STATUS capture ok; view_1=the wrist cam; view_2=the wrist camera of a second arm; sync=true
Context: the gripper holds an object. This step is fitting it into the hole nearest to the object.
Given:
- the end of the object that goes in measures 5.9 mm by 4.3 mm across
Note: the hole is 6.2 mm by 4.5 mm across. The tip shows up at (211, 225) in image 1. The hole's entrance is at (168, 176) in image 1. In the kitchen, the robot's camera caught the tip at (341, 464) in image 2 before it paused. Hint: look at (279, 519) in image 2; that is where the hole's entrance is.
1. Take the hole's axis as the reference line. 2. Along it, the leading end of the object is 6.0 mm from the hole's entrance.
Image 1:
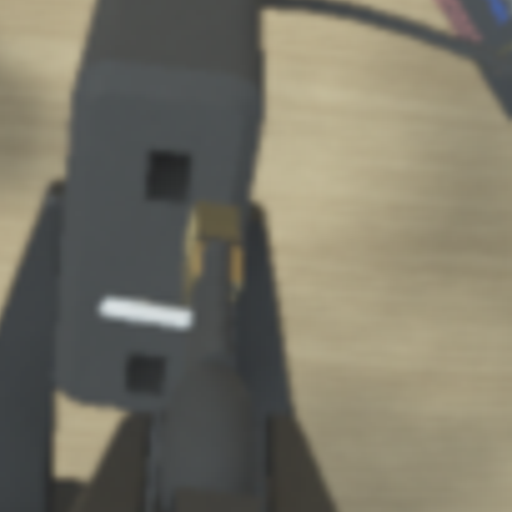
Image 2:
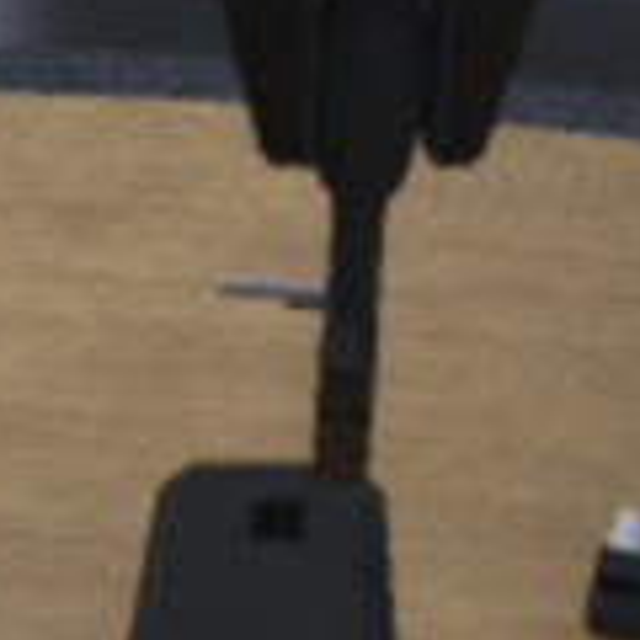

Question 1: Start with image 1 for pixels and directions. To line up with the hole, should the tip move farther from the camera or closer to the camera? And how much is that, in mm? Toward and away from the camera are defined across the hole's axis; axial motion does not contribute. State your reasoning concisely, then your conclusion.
Image 1: tip at (211, 225), hole at (168, 176)
Image 2: tip at (341, 464), hole at (279, 519)
Let g be the gap along the axis, d the offset away from image 1's camera, and s the offset to the right in image 1
s ≈ 4.7 mm
In image 1 it looks 4.3 mm out along the axis: 0.55 g + 0.83 d - 0.03 s = 4.3
In image 2 it looks 4.3 mm out along the axis: 0.84 g - 0.55 d + 0.01 s = 4.3
Solving: g = 6.0 mm, d = 1.4 mm
Final answer: 1.4 mm closer
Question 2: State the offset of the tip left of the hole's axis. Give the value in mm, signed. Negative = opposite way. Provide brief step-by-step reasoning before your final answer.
Tip at (211, 225), hole at (168, 176)
Gap along the axis ≈ 6.0 mm
Pushed straight in, it lands at (213, 191)
Its miss has a component of 45.8 px right
Scale that way ≈ 9.8 px/mm
Offset = 45.8 / 9.8 = 4.7 mm
Final answer: -4.7
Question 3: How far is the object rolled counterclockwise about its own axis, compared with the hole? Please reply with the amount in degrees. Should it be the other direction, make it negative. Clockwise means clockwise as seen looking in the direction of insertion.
-4
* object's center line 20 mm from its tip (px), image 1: (209, 367)
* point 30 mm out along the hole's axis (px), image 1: (148, 377)
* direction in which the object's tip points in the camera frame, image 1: [-0.02, -0.57, 0.82]
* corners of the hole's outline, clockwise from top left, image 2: (253, 498), (308, 499), (307, 541), (249, 540)
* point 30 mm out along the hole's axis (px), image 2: (285, 156)
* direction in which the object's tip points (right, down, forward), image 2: [-0.04, 0.83, 0.56]
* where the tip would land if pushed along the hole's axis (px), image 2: (338, 529)
